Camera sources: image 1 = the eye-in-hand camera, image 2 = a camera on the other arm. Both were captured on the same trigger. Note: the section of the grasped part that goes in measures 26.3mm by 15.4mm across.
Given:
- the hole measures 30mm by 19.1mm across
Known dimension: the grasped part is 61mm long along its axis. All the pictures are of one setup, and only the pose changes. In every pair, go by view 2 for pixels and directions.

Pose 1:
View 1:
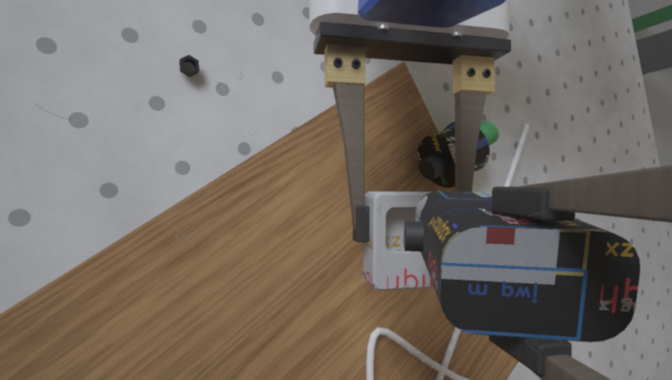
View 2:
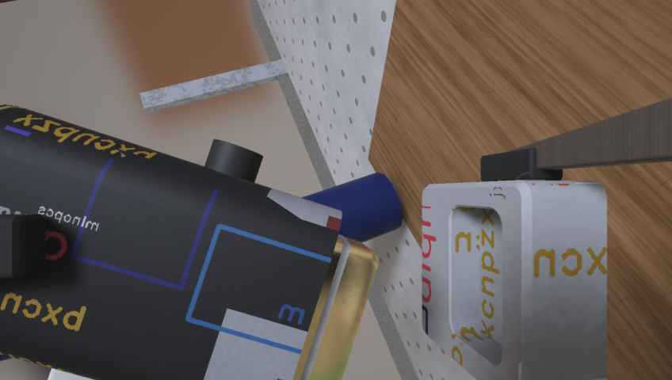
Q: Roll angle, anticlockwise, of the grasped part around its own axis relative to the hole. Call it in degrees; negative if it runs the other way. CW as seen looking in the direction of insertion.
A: 0
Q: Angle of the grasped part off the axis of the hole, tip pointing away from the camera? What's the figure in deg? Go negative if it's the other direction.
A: 0
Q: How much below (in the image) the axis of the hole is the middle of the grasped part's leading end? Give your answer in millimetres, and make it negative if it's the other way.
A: +6.2
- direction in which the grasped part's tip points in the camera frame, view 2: [0.95, 0.31, 0.07]
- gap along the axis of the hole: 28.2 mm

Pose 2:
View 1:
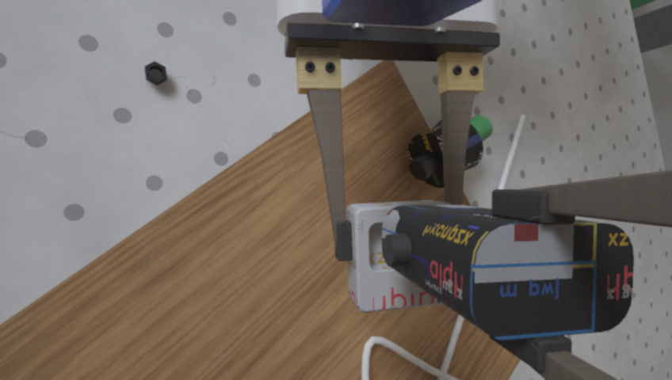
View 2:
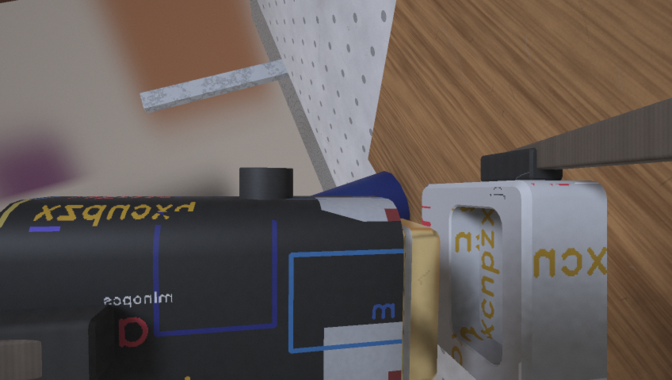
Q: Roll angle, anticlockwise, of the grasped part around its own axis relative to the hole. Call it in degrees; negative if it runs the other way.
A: -3
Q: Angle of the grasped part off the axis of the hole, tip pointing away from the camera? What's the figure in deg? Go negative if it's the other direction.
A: +1
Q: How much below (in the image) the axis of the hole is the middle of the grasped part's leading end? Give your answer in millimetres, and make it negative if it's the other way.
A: +2.2
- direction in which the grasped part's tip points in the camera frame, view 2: [0.98, 0.00, 0.20]
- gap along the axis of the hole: 15.0 mm

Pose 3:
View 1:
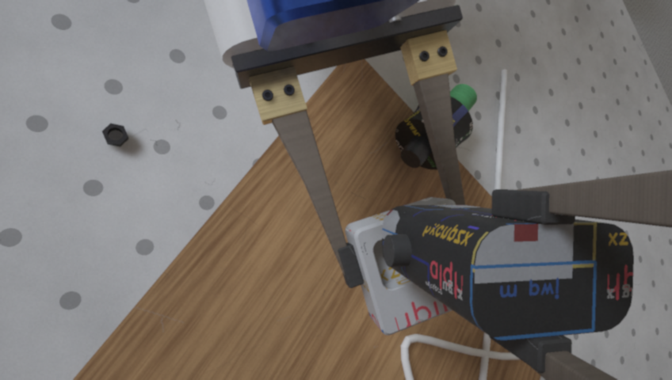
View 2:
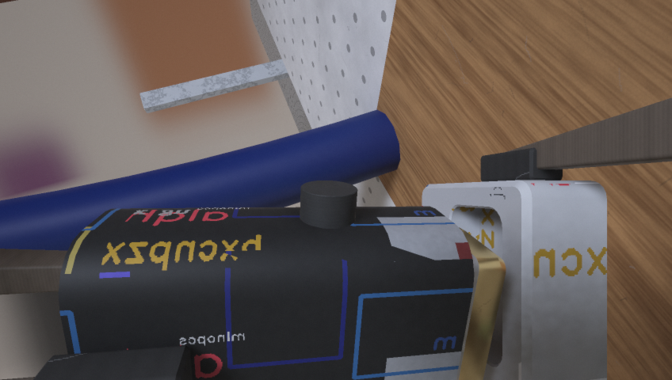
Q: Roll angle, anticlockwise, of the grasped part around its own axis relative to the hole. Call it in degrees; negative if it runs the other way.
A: -17
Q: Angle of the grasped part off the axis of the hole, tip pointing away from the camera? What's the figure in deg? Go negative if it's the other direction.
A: 0
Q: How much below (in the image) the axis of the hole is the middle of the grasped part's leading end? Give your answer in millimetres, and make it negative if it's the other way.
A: +5.0
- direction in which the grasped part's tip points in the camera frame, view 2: [0.98, 0.00, 0.19]
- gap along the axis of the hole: 5.5 mm

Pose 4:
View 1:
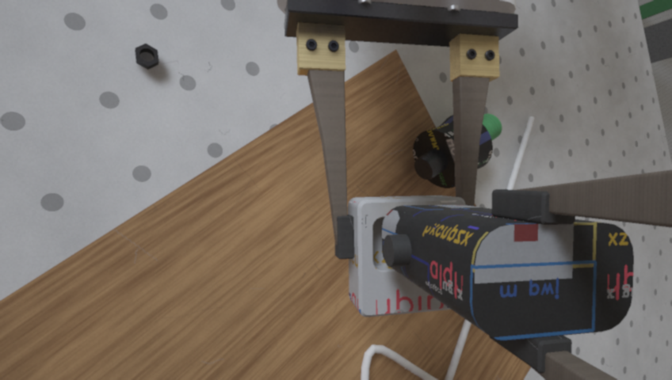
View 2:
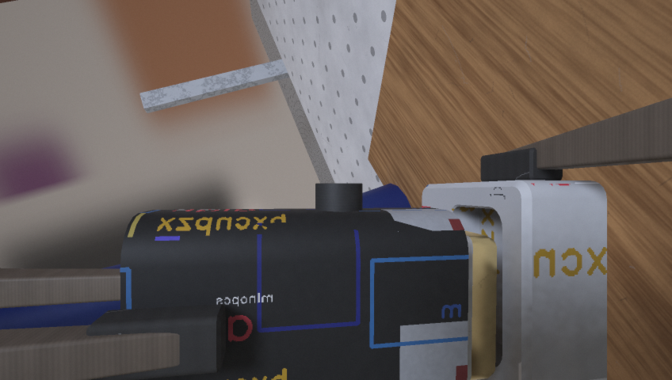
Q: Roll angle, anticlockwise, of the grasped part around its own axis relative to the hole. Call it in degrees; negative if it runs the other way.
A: -1
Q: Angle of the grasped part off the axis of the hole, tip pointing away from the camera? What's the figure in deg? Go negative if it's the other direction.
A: 0
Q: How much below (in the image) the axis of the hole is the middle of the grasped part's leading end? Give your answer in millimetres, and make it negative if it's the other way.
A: +3.5
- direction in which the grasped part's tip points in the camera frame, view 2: [0.98, 0.00, 0.19]
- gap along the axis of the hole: 1.8 mm

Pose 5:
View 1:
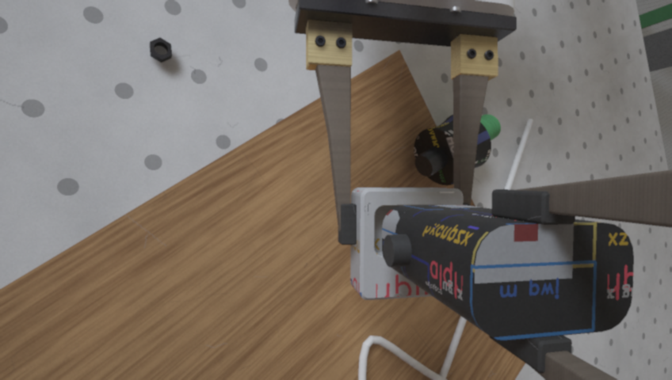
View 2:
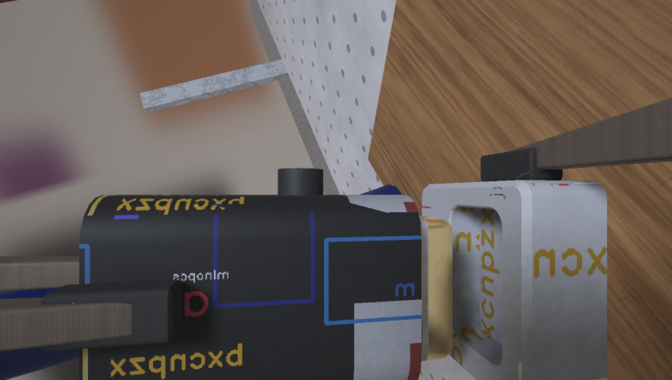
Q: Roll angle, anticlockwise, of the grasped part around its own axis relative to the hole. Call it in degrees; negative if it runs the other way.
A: 0
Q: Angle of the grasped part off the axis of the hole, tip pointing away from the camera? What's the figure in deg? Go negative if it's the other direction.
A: 0
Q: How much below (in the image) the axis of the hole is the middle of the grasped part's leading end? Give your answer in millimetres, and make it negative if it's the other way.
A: 0.0
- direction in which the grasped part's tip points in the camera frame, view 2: [0.98, 0.00, 0.19]
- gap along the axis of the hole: 8.5 mm

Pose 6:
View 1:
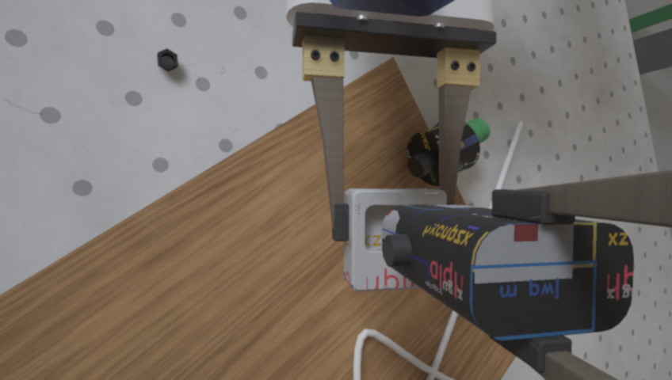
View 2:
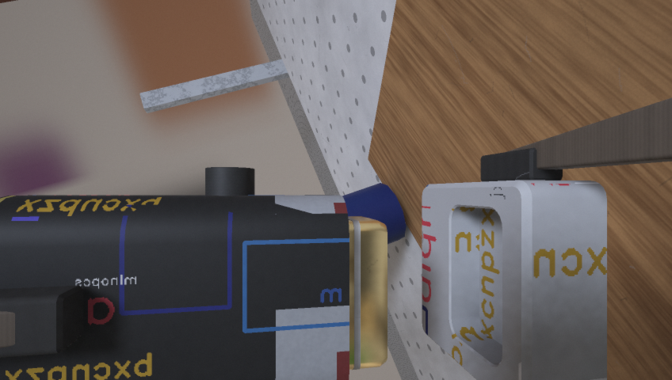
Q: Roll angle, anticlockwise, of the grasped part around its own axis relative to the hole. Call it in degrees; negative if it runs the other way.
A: 0
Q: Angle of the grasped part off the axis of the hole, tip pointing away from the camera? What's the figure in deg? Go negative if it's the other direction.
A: 0
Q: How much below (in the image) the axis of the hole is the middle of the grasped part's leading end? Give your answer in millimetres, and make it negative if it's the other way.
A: +0.2
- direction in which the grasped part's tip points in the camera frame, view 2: [0.98, 0.00, 0.19]
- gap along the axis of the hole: 21.5 mm
